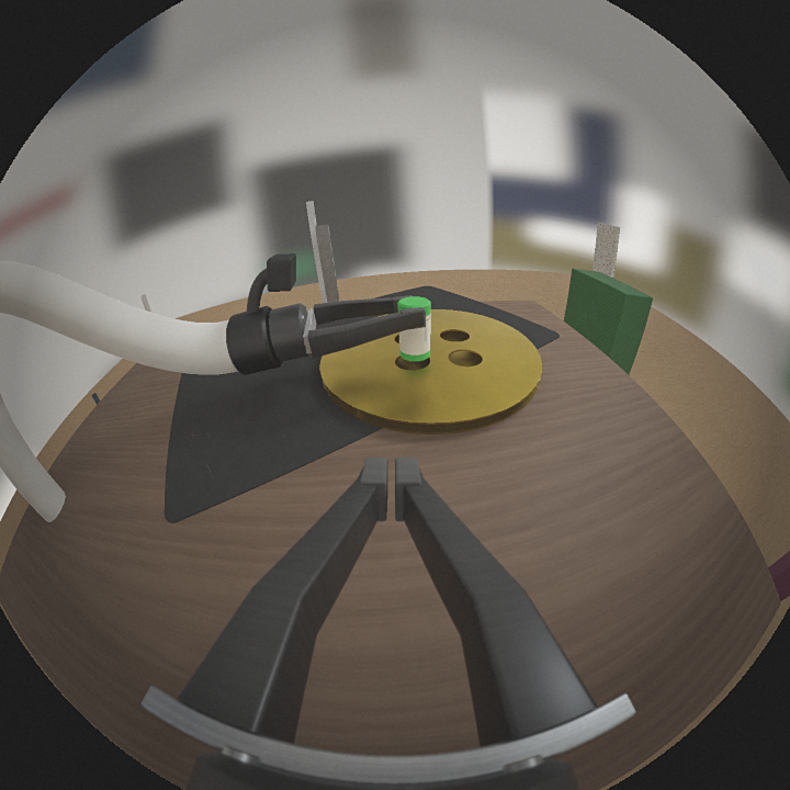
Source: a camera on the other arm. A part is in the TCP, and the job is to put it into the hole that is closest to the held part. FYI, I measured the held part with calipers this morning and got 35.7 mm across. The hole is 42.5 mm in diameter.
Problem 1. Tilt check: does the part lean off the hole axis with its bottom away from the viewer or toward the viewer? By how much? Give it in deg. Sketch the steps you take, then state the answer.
If it were straight, the part would be seen about 61° from end-on
It's seen about 61° from end-on
Its tail end leans 61 - 61 = 0°
Answer: 0 deg
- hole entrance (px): (412, 360)
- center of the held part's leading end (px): (415, 355)
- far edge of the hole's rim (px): (412, 352)
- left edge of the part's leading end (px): (402, 355)
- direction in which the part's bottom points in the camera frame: [0.05, 0.79, 0.60]
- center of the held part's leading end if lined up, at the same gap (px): (412, 357)
